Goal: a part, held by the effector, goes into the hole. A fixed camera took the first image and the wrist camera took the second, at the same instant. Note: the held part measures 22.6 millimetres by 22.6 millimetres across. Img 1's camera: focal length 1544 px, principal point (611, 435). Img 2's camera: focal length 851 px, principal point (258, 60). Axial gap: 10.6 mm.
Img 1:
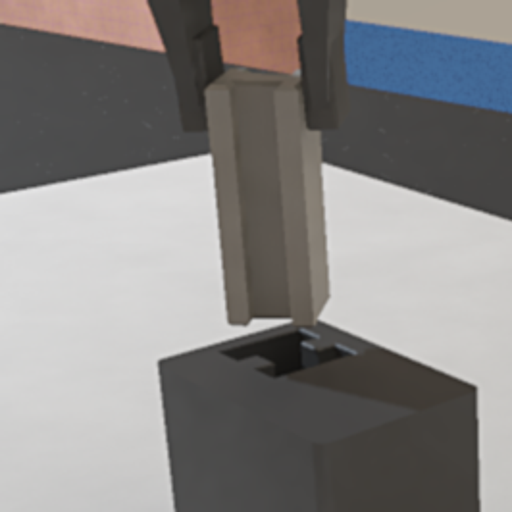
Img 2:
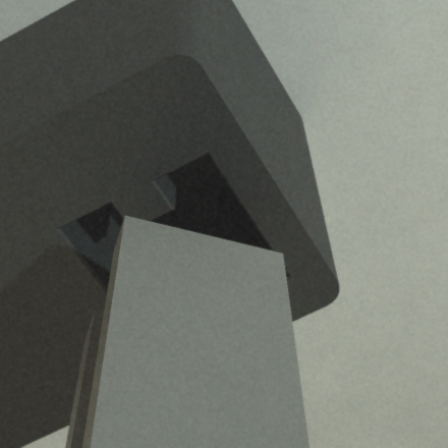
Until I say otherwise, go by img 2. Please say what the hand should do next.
Twist the part 43° clockwise, as seen from its rear end. Then guide it straight in.
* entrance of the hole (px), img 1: (287, 352)
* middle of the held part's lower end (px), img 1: (280, 313)
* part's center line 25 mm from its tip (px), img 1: (273, 222)
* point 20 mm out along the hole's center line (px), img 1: (282, 281)
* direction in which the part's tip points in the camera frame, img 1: [-0.01, 0.91, 0.41]
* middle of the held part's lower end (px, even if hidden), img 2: (182, 293)
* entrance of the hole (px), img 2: (176, 254)
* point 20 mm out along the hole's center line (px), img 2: (172, 346)
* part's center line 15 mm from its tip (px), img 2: (179, 370)
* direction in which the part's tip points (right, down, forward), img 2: [-0.06, -0.41, 0.91]
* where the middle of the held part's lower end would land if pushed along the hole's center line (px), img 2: (184, 248)
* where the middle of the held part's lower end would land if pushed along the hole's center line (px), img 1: (283, 351)
